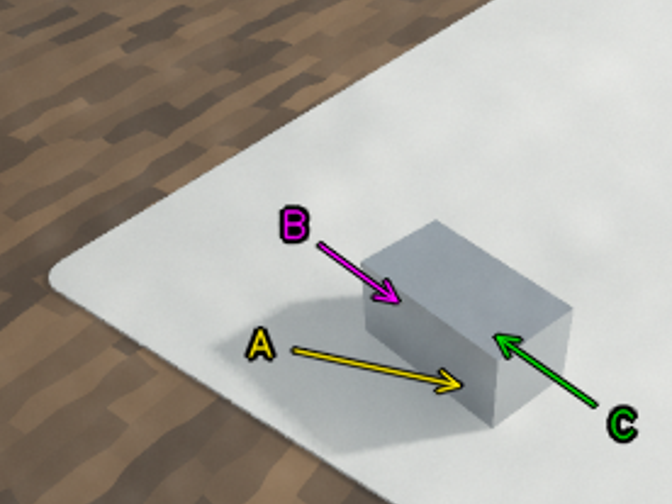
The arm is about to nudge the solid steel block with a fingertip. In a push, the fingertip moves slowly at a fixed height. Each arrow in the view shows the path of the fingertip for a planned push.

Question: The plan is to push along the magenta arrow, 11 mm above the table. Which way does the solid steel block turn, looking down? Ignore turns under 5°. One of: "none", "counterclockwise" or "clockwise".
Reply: counterclockwise
